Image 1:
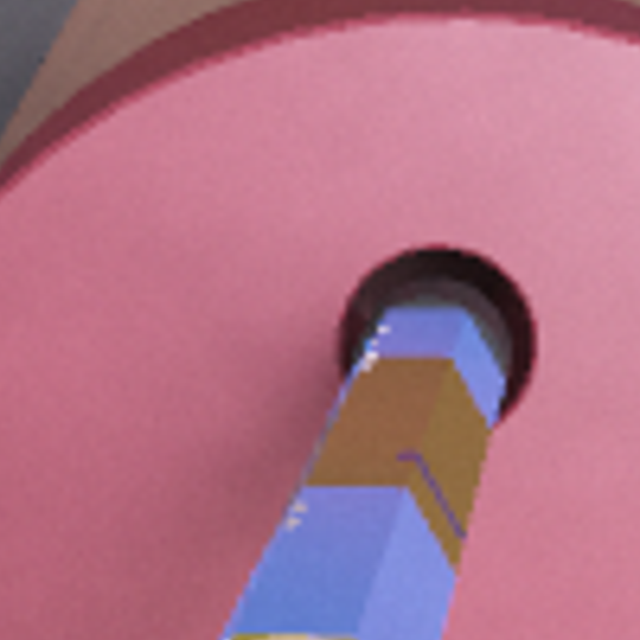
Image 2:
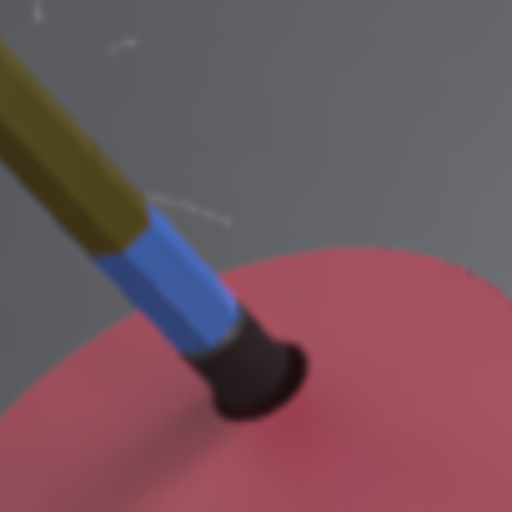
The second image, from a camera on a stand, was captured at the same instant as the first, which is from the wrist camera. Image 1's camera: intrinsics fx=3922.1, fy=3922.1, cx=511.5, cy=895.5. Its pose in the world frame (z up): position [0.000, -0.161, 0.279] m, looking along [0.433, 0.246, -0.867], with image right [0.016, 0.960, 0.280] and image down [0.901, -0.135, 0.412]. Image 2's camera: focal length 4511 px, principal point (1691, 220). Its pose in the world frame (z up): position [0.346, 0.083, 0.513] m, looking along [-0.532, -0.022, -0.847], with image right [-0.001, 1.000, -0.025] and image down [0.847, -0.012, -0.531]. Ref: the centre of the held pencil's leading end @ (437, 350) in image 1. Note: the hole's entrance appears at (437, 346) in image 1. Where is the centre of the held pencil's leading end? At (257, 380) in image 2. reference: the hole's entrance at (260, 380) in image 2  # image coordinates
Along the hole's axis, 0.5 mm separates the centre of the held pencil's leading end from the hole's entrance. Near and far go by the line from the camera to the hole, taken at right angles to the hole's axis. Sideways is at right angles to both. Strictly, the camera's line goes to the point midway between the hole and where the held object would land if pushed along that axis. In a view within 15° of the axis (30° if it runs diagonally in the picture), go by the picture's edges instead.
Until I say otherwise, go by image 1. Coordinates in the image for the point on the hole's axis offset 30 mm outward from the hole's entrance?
(453, 430)
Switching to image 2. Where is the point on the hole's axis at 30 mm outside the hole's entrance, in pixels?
(133, 221)
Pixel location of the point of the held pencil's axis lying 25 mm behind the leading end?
(137, 249)
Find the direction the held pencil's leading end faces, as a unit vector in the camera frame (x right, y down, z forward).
[0.33, 0.63, 0.70]
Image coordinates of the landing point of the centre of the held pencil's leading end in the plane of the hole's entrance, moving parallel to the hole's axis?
(259, 382)
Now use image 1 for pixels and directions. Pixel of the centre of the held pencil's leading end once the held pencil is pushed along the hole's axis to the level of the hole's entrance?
(437, 349)
